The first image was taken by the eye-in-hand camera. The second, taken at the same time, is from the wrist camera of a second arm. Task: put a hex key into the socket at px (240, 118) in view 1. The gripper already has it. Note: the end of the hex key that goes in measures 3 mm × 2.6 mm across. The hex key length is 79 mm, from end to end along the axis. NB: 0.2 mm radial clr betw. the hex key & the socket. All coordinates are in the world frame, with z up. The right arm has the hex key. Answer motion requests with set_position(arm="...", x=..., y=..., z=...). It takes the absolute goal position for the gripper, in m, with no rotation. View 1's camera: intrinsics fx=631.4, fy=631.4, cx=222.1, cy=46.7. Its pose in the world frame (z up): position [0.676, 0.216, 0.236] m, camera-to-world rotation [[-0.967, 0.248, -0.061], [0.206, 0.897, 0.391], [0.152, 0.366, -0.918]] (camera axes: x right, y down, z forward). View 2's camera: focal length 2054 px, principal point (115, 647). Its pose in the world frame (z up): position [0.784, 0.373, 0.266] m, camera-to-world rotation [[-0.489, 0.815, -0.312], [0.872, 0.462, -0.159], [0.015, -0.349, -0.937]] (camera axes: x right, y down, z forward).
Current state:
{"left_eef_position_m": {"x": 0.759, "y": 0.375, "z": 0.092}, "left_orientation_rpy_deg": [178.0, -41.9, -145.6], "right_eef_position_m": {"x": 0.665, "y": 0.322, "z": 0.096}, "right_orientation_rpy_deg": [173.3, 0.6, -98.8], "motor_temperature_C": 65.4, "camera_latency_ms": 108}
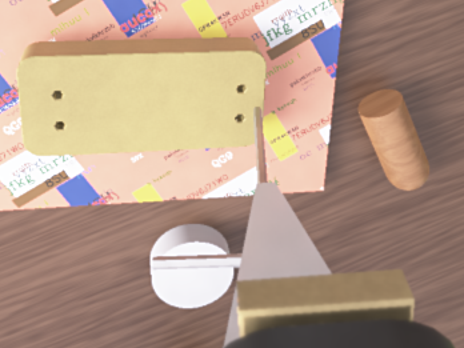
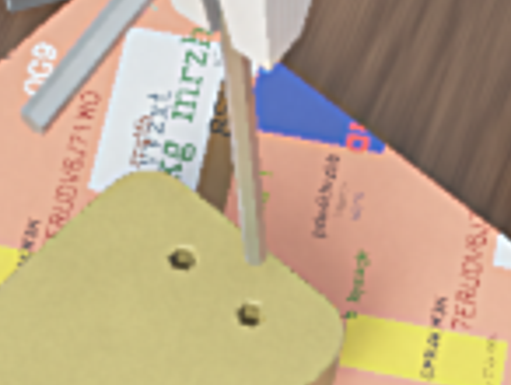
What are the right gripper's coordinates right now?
{"x": 0.665, "y": 0.322, "z": 0.096}

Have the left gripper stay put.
set_position(arm="left", x=0.759, y=0.375, z=0.092)

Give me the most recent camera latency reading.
108 ms
